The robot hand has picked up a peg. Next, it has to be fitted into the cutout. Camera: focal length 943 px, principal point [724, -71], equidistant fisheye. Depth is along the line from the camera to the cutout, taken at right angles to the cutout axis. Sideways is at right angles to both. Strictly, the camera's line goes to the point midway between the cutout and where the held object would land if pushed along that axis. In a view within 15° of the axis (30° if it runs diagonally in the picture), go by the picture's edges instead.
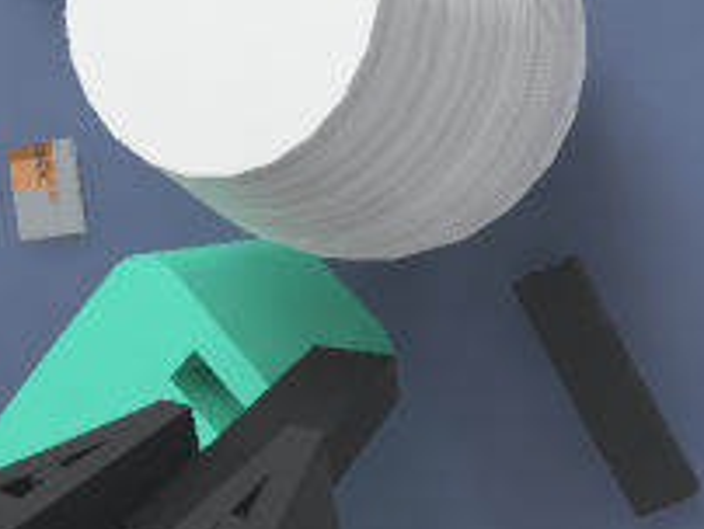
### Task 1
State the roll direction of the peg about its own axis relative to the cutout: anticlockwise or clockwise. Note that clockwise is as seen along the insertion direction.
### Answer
anticlockwise

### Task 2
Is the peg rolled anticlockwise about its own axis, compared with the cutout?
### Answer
yes

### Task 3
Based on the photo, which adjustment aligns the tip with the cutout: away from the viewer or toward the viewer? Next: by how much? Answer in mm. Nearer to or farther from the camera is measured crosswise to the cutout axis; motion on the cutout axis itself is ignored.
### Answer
23.9 mm away

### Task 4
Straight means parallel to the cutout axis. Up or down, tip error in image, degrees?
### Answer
Up 11°
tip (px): [357, 371]
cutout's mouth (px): [207, 394]
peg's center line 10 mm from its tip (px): [326, 406]
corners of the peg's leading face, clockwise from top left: [315, 343], [395, 354], [399, 399], [320, 388]
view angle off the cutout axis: 35°
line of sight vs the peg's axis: 35°
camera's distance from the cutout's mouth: 13.9 cm
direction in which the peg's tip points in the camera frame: [0.01, 0.01, 1.00]
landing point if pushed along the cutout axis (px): [362, 369]
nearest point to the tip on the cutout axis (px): [201, 396]
